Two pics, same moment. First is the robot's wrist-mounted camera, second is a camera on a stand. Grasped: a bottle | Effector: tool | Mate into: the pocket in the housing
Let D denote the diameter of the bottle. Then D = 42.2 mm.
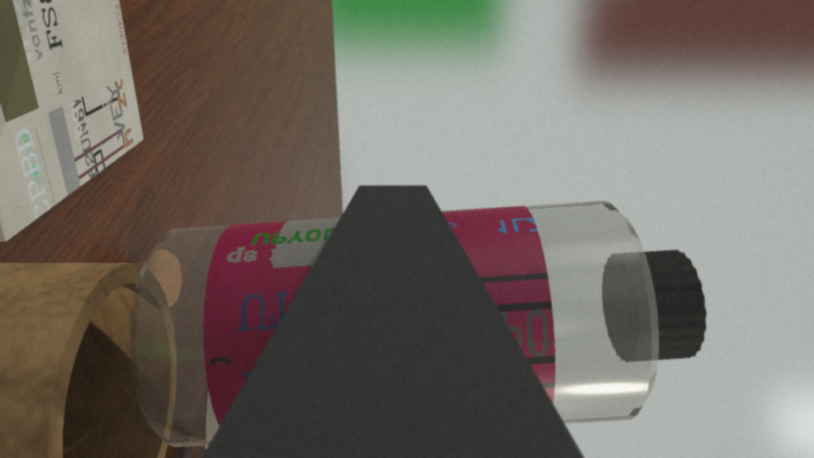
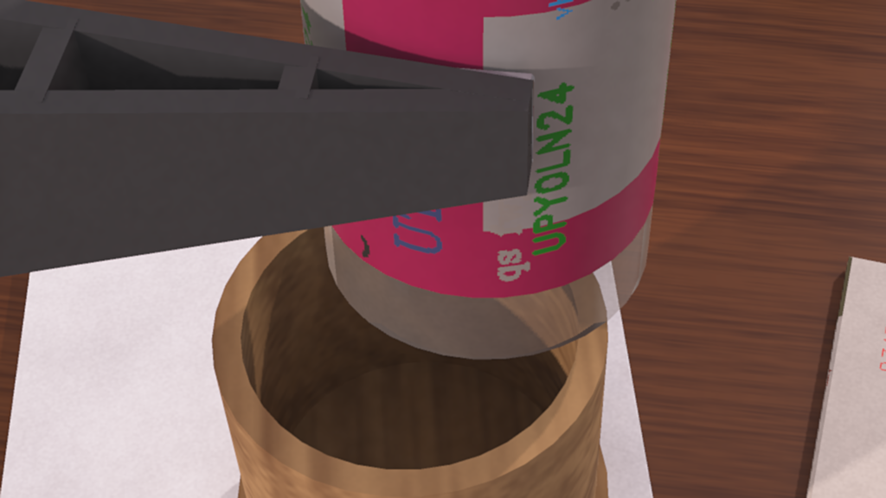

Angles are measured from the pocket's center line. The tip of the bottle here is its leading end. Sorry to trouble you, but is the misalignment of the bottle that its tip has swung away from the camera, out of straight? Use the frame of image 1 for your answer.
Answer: Yes
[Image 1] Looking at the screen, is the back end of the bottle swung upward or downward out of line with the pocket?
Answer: upward
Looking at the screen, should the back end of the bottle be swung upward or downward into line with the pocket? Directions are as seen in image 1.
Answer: downward
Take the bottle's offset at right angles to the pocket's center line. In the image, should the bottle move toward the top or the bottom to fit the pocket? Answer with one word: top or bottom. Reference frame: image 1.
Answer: bottom
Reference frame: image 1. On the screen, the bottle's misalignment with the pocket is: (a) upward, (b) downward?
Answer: (a) upward
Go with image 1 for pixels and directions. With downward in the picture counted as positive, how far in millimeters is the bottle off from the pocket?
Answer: -12.4 mm
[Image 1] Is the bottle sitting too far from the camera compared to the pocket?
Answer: Yes
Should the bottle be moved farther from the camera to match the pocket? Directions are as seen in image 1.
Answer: No
